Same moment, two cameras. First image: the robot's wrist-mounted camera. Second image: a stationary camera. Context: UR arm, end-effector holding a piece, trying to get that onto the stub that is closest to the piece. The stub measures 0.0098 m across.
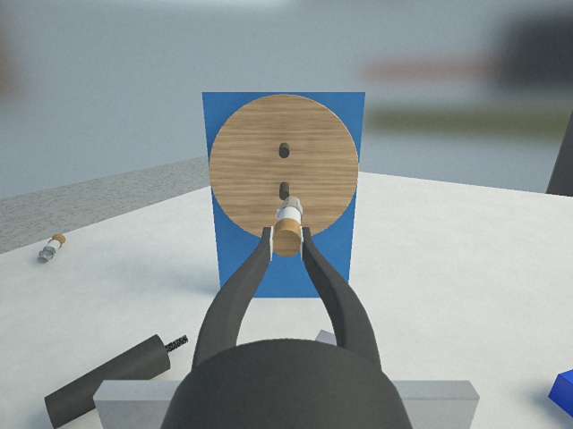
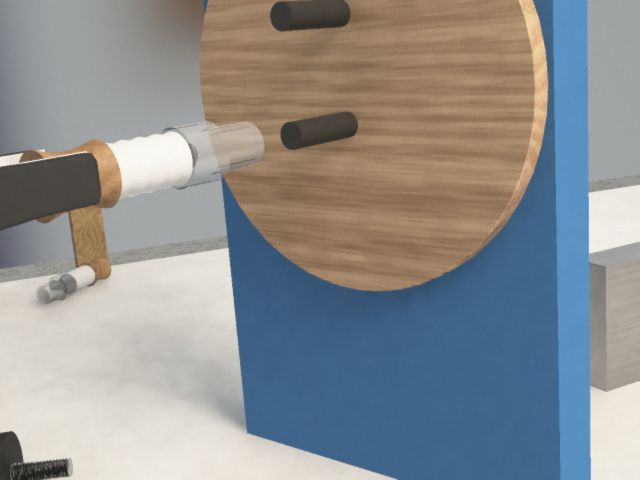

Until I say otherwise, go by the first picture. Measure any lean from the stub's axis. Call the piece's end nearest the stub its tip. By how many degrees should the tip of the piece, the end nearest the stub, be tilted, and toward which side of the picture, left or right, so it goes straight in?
4° to the left
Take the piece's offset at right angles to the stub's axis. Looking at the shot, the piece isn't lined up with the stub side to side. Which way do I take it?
Left
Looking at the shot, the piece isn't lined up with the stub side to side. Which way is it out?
Right
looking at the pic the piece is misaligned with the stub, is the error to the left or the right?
to the right
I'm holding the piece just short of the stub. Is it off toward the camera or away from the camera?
It's off toward the camera.
